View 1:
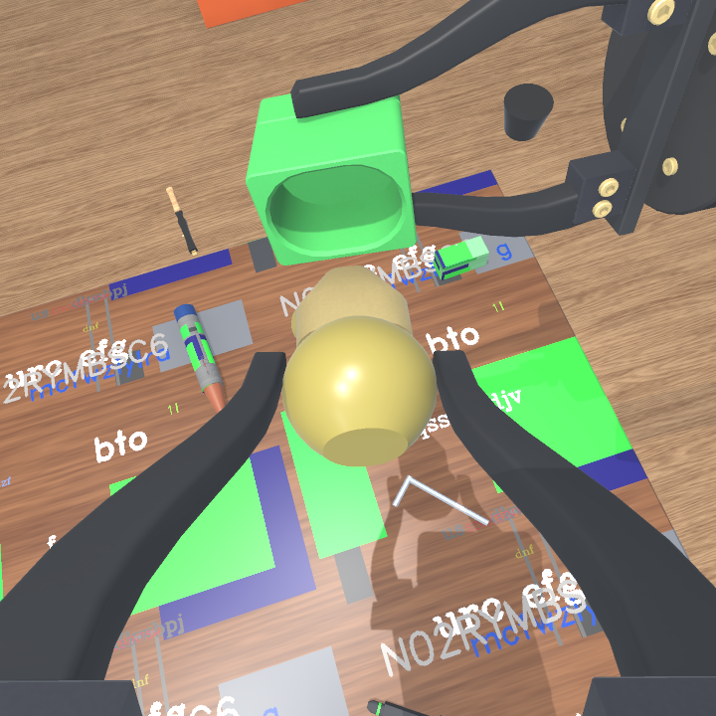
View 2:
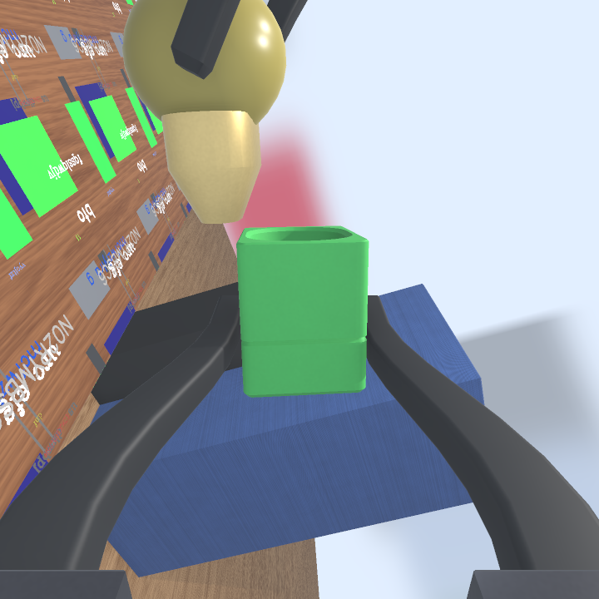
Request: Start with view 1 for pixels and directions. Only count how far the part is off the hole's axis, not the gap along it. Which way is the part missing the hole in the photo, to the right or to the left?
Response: It's missing it to the right.
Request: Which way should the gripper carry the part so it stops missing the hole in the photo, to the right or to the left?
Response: It should carry it to the left.
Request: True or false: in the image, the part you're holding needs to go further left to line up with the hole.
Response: True
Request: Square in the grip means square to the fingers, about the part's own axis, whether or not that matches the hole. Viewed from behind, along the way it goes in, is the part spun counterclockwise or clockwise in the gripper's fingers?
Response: counterclockwise
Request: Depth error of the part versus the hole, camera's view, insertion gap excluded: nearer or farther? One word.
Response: farther
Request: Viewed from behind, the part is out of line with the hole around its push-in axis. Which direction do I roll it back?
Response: Counterclockwise
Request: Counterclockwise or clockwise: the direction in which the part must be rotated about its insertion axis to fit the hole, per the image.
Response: counterclockwise
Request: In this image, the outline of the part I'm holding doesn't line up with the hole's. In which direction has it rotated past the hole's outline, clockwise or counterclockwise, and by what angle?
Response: Clockwise, 8.2°.
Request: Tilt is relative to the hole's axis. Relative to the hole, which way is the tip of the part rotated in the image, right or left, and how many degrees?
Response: Left, 4.1 degrees
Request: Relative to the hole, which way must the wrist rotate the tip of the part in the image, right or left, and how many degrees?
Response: Right, 4.1 degrees
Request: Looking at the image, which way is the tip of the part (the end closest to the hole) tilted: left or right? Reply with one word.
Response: left
